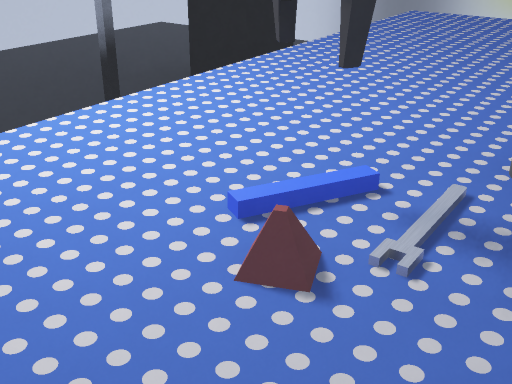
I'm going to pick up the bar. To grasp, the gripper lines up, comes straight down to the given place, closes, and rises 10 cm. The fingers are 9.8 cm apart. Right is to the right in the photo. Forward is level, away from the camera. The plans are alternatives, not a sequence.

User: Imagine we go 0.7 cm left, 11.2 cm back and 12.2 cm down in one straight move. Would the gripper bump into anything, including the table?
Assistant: No.

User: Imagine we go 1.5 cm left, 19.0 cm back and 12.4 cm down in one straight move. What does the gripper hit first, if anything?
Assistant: The pyramid

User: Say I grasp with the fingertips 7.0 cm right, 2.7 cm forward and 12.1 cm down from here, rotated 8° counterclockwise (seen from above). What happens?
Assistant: It's held firmly, and lifts cleanly.

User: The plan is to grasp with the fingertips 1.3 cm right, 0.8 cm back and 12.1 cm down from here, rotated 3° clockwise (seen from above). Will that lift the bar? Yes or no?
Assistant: Yes

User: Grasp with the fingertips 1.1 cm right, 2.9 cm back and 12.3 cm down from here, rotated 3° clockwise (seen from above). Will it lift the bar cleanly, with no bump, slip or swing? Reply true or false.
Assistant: true

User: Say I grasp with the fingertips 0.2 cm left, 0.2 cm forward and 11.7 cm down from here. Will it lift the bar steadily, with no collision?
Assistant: Yes.
